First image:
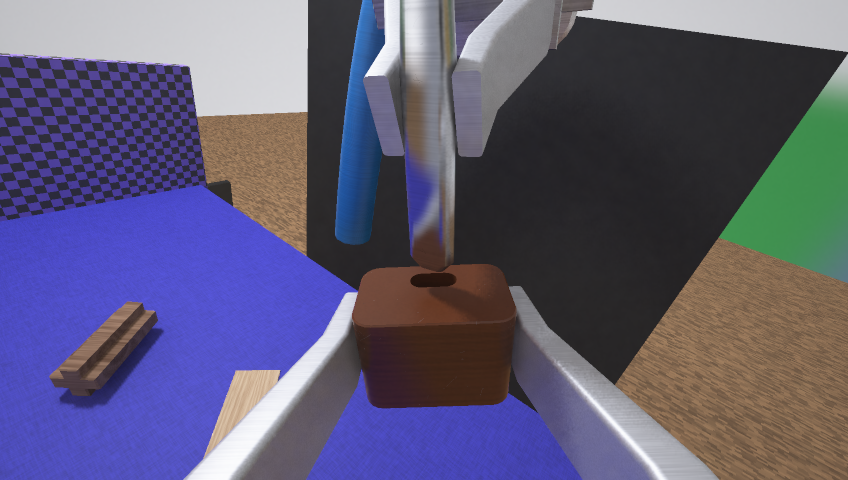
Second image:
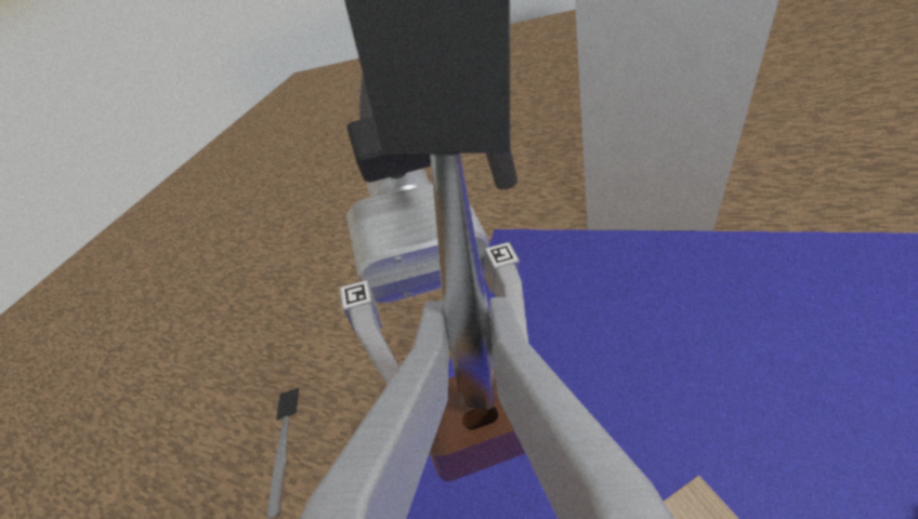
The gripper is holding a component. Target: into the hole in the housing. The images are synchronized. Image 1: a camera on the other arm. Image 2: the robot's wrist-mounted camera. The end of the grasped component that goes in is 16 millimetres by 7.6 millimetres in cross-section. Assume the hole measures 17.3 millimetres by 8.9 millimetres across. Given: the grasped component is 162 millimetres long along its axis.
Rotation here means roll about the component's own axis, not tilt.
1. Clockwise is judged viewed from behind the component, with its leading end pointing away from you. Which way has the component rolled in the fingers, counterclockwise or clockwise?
clockwise
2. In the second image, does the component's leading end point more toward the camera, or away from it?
away
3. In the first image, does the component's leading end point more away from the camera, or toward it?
away
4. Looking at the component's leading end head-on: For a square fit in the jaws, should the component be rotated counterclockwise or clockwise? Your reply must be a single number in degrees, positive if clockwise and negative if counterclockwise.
13
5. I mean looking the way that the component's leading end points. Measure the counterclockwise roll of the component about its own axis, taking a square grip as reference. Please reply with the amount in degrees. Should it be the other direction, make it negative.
-13
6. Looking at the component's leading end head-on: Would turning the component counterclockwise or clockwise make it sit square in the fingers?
clockwise
